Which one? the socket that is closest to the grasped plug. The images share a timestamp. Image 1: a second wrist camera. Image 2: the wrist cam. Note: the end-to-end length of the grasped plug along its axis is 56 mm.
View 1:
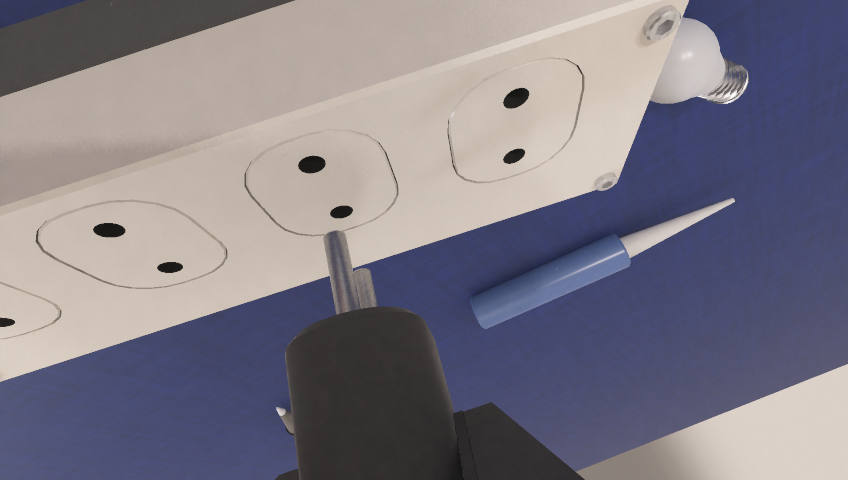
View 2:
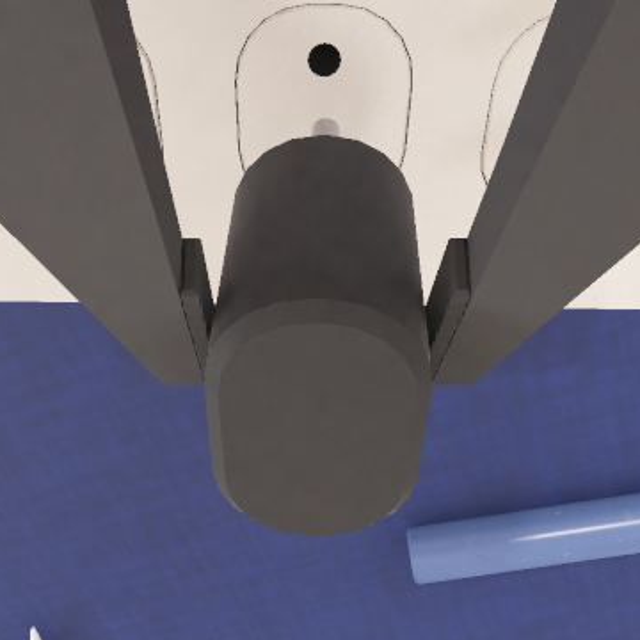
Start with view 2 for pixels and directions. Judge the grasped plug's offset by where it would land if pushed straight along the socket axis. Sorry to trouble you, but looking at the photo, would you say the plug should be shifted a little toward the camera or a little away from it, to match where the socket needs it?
toward
